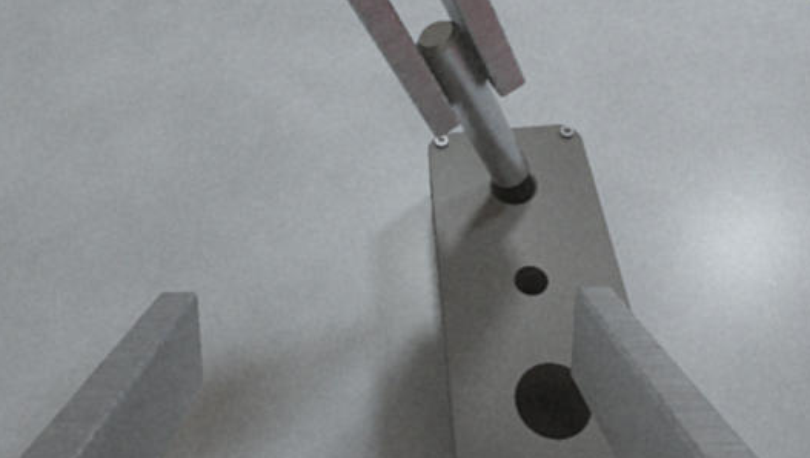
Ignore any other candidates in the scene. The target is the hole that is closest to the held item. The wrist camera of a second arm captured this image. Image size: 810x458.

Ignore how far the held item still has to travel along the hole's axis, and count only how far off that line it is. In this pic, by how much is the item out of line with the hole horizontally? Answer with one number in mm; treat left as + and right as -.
+0.9 mm
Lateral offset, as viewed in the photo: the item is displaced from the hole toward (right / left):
Left
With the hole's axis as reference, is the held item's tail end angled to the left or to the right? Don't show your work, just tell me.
Left
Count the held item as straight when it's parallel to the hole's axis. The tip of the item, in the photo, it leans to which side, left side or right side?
right
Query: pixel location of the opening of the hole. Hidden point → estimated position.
[513, 185]
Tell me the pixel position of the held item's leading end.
[511, 174]
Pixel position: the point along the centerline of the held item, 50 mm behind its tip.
[460, 78]
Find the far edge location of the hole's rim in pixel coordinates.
[515, 168]
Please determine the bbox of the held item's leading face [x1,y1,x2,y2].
[498, 162, 525, 186]
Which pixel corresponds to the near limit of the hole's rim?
[511, 203]
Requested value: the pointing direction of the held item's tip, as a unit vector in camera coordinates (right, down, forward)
[0.41, 0.57, 0.71]
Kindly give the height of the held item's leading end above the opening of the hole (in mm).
6.9 mm
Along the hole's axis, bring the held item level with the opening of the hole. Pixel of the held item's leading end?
[510, 186]
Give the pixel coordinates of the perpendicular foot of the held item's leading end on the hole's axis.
[514, 173]
